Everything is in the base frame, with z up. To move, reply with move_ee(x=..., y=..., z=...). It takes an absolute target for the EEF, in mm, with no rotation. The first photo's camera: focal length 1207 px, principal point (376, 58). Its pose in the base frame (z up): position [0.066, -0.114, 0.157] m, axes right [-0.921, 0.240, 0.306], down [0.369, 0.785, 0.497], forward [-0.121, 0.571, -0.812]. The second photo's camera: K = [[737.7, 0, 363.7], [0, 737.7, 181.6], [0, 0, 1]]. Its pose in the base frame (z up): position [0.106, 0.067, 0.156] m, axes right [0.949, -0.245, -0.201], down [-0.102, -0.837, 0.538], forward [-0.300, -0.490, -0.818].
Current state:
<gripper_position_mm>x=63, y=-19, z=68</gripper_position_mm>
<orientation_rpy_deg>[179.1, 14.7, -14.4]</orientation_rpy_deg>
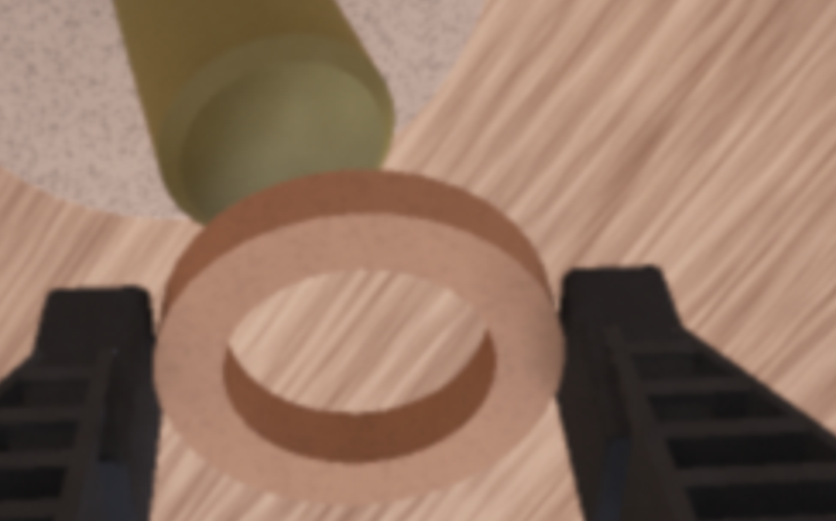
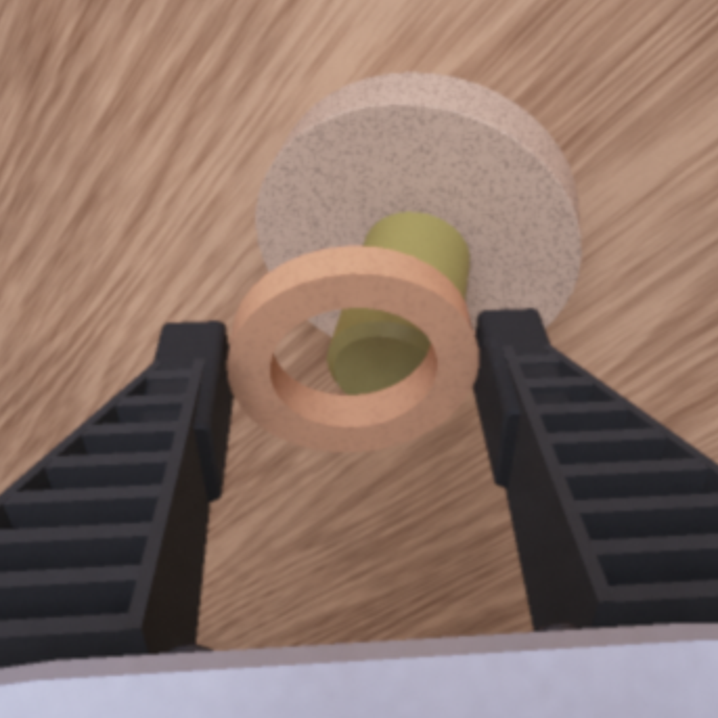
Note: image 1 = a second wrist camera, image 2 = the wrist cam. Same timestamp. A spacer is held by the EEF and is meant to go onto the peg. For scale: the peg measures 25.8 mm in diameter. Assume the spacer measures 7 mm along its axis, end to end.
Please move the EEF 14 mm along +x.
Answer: move_ee(x=77, y=-19, z=68)
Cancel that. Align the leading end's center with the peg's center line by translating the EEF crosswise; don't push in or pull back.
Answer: move_ee(x=64, y=-37, z=68)
